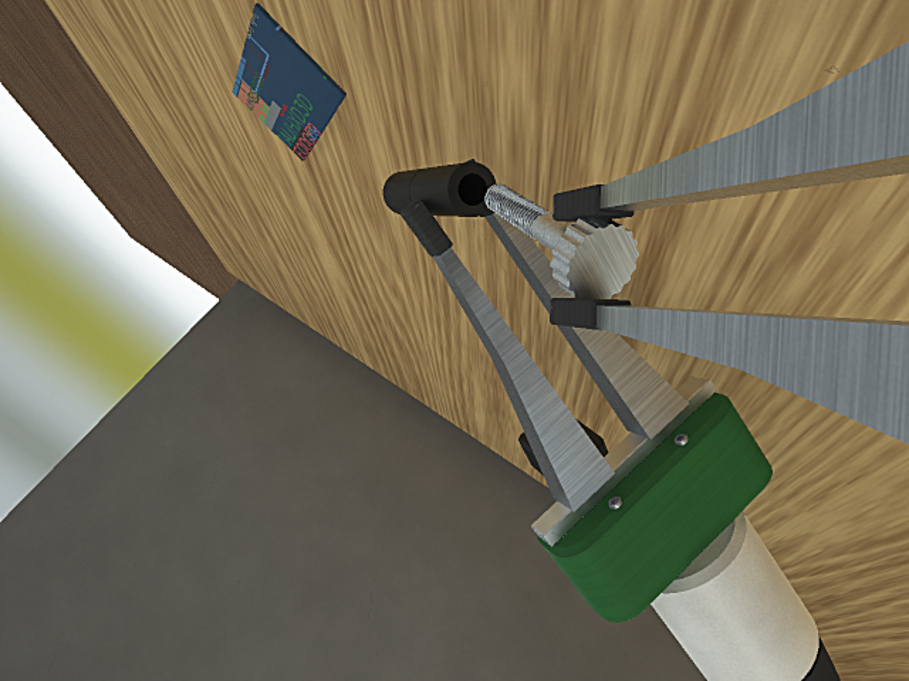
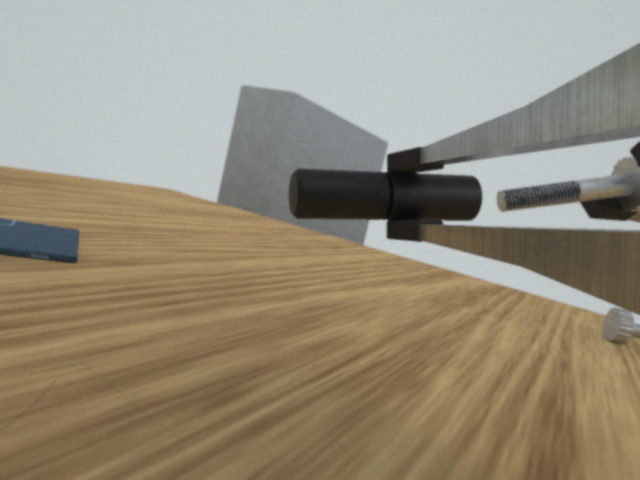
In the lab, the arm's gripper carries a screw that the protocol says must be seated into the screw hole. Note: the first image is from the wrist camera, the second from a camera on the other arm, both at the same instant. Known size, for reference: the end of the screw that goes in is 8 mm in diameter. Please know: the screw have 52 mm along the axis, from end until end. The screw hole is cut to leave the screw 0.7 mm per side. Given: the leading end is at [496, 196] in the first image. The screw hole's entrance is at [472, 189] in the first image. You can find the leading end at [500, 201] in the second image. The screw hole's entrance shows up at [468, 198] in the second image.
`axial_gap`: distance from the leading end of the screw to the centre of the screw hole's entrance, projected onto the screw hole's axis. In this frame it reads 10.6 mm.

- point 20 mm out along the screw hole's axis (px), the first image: [504, 188]
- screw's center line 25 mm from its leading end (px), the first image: [542, 225]
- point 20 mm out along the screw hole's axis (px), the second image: [517, 199]
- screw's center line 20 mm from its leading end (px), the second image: [556, 193]
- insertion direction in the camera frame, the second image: [-0.96, 0.00, -0.27]
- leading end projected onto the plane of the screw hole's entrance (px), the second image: [474, 200]
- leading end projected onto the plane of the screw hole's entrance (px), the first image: [480, 197]

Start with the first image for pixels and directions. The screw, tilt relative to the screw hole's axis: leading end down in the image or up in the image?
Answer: up

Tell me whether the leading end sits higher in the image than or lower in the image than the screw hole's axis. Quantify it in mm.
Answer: lower, 2 mm

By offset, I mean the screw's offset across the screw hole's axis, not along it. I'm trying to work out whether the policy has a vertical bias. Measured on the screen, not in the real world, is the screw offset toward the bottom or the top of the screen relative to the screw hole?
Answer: Bottom

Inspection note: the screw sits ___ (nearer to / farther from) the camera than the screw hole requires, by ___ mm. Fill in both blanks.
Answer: Farther from, 3 mm

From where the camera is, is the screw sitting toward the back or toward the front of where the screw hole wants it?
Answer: back

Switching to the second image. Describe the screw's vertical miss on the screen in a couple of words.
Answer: Too far down
